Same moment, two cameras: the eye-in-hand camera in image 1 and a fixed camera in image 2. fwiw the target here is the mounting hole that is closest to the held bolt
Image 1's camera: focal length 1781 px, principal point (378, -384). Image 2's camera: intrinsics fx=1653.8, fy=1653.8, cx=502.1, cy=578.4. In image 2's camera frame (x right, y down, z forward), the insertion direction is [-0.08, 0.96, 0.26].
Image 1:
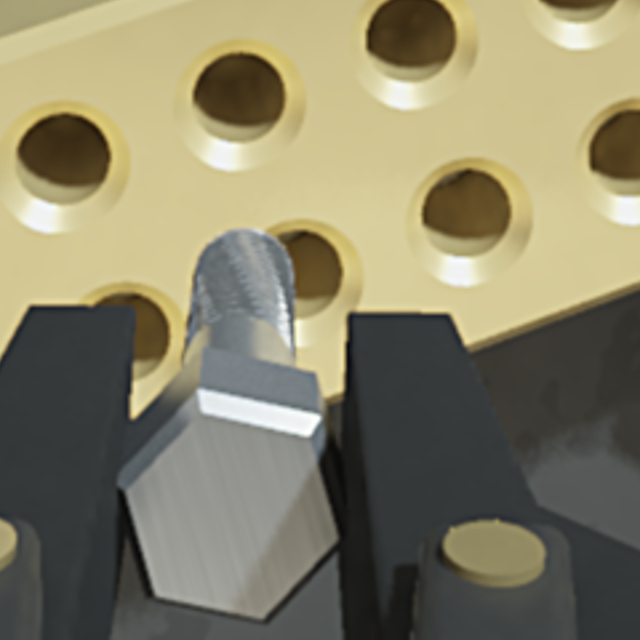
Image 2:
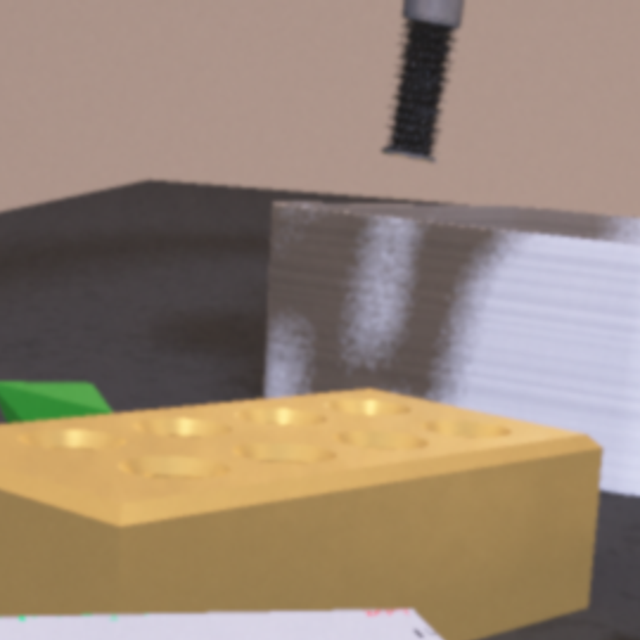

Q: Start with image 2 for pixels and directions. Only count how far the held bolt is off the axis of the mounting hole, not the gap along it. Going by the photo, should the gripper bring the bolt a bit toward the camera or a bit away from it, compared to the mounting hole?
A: A bit toward the camera, 1.6 mm.
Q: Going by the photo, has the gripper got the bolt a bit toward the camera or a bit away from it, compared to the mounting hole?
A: A bit away from the camera, 1.6 mm.
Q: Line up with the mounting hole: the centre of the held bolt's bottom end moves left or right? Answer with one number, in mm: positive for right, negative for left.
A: -1.5
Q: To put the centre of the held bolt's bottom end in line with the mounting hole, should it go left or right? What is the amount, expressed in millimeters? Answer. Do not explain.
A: left, 1.5 mm
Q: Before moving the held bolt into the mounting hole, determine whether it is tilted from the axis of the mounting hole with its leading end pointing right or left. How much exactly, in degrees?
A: left, 6°
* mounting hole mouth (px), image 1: (240, 104)
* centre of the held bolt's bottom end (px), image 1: (242, 275)
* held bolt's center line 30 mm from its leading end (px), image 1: (234, 463)
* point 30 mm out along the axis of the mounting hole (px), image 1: (262, 228)
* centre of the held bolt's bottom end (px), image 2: (409, 157)
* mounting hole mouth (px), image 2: (381, 439)
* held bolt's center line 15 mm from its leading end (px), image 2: (428, 39)
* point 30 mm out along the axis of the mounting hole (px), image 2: (394, 214)
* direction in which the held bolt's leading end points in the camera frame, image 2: [-0.18, 0.95, 0.26]
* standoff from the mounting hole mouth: 37.3 mm
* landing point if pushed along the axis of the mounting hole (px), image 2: (391, 438)
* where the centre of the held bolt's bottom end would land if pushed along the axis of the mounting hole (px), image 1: (219, 111)
